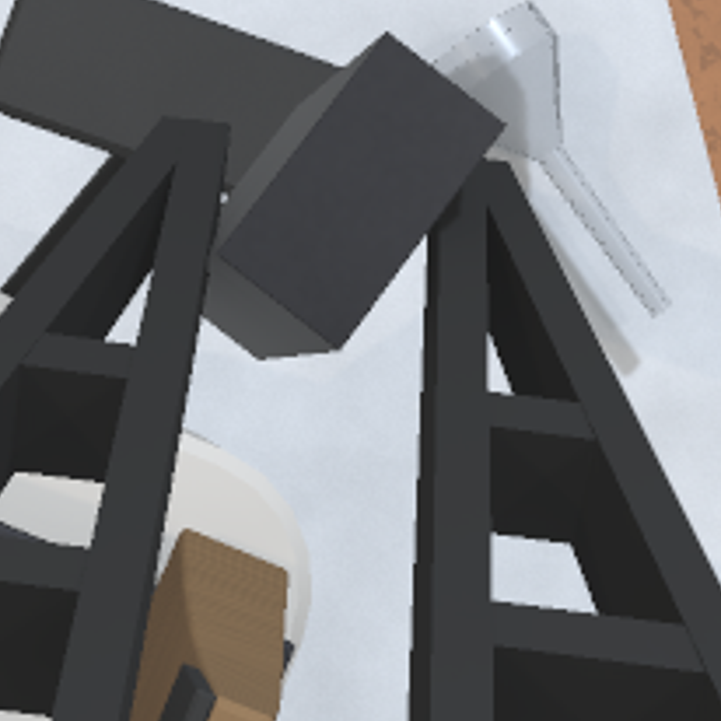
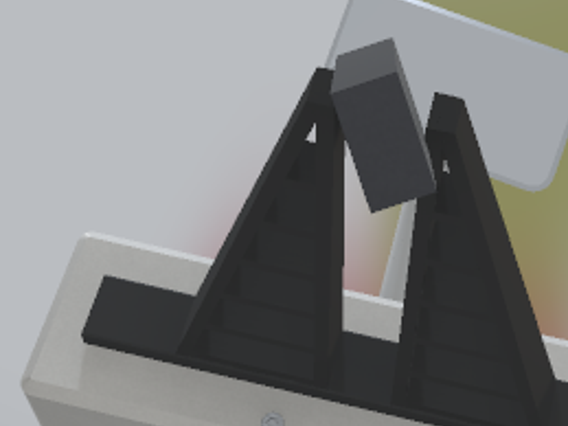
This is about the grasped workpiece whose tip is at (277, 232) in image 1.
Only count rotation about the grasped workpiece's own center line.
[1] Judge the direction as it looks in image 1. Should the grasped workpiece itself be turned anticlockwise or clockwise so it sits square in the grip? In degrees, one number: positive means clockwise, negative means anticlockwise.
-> -29.7
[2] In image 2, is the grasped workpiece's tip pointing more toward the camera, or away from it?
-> Toward
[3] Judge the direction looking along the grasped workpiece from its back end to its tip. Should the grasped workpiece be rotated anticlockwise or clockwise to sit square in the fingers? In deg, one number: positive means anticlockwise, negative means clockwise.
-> 29.7
